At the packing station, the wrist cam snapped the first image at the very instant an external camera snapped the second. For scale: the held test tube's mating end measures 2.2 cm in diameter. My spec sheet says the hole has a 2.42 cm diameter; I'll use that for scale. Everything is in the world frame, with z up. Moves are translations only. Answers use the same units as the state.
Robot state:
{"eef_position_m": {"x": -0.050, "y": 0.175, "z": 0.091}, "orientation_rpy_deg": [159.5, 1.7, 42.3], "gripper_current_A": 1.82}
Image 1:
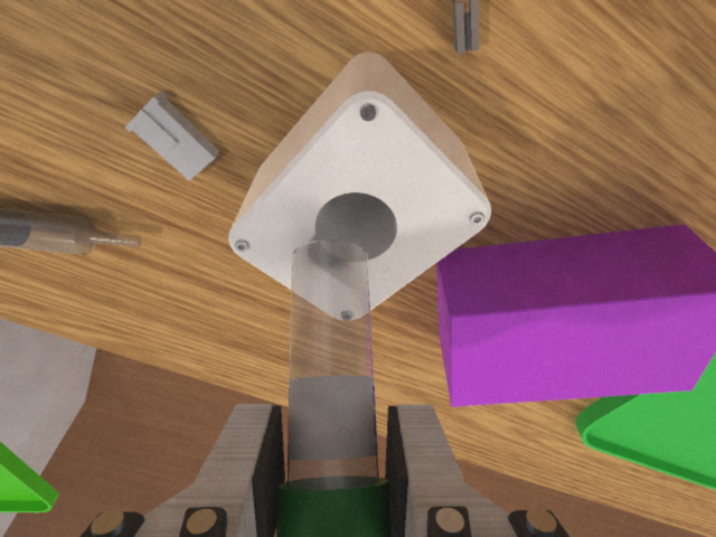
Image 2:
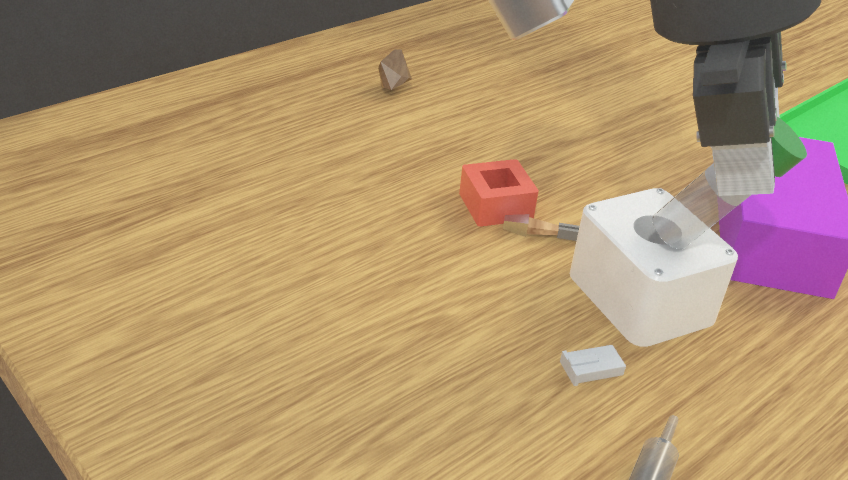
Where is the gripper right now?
{"x": -0.050, "y": 0.175, "z": 0.091}
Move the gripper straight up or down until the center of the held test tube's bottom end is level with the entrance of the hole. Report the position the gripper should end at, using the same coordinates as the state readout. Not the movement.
{"x": -0.050, "y": 0.175, "z": 0.086}
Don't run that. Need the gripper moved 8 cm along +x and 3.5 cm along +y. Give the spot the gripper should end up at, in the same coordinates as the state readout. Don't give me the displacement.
{"x": 0.030, "y": 0.210, "z": 0.091}
